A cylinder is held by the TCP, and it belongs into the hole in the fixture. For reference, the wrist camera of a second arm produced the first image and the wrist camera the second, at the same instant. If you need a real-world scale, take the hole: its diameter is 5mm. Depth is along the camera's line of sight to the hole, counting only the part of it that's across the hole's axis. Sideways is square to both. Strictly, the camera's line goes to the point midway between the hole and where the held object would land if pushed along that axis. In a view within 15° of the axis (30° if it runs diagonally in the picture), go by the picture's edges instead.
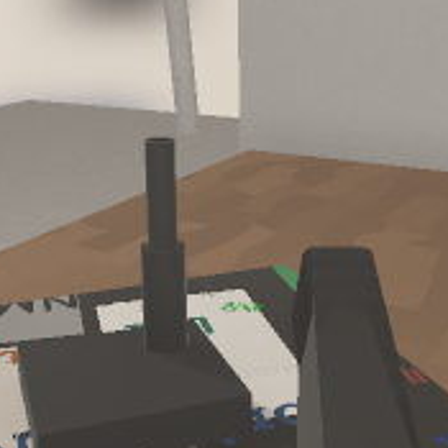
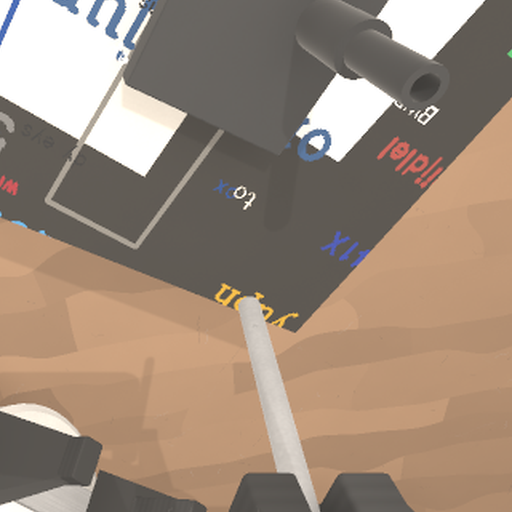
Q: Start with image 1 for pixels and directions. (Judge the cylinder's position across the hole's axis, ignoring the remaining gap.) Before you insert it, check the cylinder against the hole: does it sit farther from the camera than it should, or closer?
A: Closer
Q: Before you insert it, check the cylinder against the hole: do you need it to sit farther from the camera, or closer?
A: Farther
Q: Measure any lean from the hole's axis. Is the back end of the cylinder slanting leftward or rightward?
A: It slants leftward.
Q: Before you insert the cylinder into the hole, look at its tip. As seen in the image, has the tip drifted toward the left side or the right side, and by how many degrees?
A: The right side, 5 degrees
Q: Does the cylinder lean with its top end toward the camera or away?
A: toward
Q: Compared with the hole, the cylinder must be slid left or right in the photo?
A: Left
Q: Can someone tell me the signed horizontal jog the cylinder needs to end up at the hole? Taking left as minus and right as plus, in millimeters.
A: -7 mm
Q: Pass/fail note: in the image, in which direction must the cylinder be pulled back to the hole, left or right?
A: Left
